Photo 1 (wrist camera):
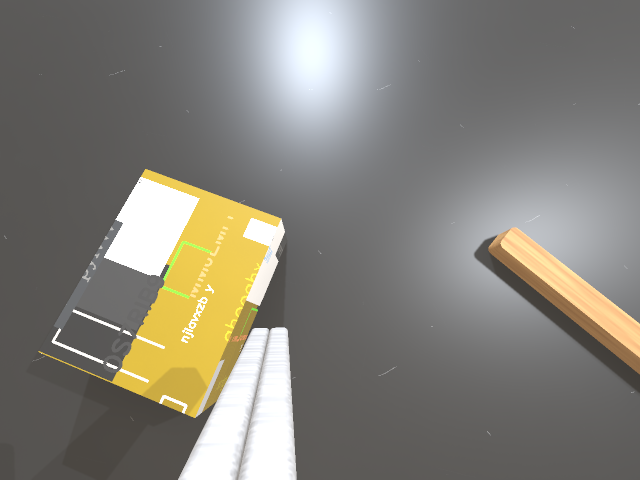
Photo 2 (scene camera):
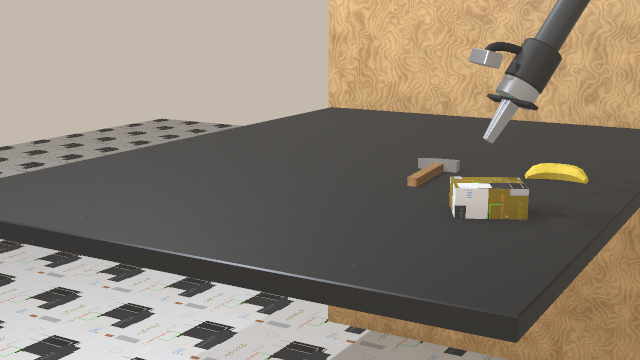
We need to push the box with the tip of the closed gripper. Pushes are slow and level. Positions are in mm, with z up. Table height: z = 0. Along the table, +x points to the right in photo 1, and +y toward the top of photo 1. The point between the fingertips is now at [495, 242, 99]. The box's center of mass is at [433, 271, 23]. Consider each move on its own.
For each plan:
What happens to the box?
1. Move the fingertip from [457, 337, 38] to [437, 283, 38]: It slides along with almost no turn.
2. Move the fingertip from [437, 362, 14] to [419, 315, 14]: It slides, and turns counterclockwise by about 20° (seen from above).
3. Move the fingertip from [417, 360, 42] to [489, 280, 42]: It slides, and turns clockwise by about 25° (seen from above).
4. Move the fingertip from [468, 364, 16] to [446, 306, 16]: It slides along with almost no turn.
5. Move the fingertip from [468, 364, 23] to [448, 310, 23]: It slides along with almost no turn.
